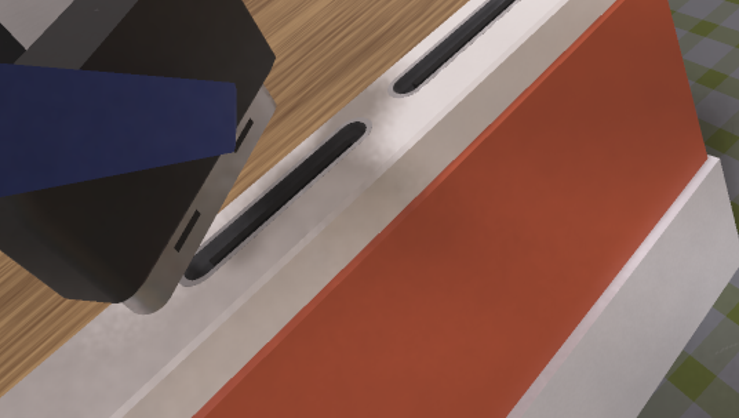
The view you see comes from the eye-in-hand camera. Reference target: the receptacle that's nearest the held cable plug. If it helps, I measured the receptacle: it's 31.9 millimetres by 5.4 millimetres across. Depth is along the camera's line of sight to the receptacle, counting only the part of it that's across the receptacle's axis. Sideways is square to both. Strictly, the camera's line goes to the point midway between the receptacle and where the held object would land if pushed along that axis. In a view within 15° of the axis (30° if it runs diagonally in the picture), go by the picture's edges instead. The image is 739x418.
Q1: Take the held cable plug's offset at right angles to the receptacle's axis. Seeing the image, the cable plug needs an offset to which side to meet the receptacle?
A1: The right
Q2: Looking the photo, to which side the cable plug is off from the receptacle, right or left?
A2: Left
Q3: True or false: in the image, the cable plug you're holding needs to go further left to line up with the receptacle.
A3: False
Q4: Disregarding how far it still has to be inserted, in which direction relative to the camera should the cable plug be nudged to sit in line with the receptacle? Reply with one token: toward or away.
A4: away
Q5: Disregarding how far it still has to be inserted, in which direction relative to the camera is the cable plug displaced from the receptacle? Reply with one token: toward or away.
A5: toward
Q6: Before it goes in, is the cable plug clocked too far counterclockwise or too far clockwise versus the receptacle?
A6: counterclockwise
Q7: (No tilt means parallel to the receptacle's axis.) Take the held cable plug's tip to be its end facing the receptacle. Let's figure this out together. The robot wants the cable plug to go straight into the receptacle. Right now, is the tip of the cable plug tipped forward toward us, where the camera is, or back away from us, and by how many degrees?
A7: Back away from us, 11 degrees.
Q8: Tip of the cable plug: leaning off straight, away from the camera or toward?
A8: Away
